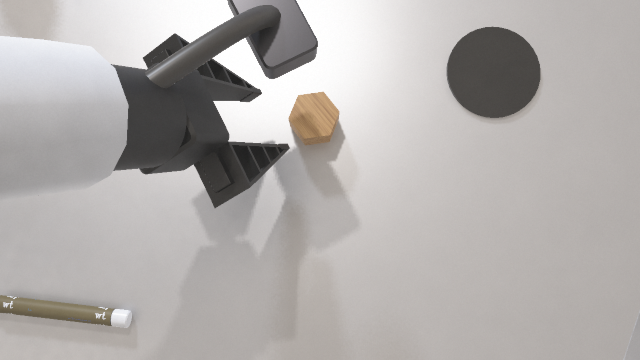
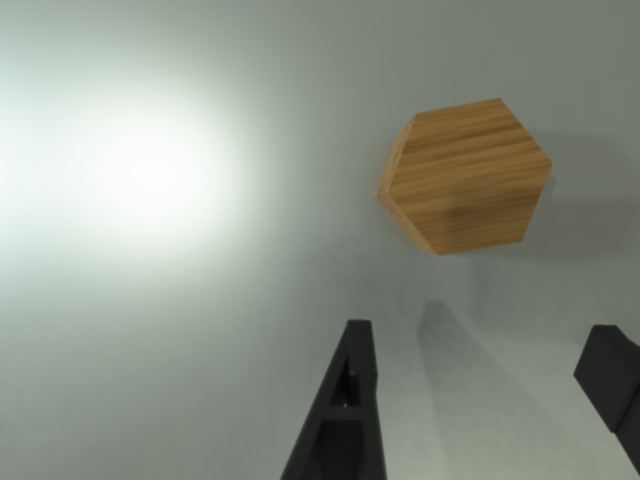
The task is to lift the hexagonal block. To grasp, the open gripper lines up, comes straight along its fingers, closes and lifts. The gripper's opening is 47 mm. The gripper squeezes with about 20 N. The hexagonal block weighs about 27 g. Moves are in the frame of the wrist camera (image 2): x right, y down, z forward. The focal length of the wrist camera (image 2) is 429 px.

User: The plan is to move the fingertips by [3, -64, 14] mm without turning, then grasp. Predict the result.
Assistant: The fingers miss it, and close on air.
